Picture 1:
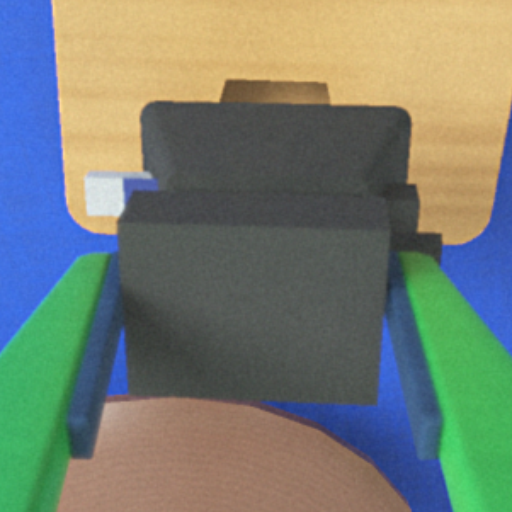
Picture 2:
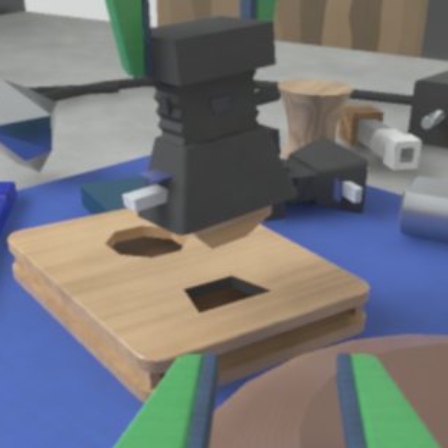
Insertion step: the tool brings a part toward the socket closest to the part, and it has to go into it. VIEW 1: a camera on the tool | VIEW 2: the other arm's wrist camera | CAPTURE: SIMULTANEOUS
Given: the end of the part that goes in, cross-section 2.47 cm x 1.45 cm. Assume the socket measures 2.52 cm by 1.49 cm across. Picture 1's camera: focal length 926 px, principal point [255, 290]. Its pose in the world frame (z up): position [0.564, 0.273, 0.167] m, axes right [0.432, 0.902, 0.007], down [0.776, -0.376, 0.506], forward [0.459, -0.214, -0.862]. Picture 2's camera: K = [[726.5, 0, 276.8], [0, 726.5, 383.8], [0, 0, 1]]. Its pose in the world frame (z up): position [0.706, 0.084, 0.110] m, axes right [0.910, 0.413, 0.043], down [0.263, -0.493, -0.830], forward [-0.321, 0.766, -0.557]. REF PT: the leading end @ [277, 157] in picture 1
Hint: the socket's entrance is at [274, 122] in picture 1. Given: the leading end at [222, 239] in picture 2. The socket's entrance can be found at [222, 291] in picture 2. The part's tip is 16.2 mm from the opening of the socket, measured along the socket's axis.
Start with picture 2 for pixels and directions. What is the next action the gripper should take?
Swing the part's rear end 5.9° right, pivoting on its leading end. Roll it 2.2° clockwise, as seen from its rear end. Then slide it straight in.
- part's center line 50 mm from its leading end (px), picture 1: [254, 302]
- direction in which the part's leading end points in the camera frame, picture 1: [0.07, -0.45, 0.89]
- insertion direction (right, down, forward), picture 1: [-0.01, -0.51, 0.86]
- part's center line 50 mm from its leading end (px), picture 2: [201, 42]
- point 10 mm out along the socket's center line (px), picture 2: [222, 259]
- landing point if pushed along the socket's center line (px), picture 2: [222, 291]
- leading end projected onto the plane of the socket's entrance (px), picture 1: [274, 122]

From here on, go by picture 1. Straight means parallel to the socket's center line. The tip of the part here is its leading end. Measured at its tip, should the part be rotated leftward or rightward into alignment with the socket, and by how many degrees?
Leftward, 4.2°

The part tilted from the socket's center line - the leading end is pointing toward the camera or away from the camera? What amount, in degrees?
away, 4.1°

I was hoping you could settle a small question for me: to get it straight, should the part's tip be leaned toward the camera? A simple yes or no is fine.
Yes
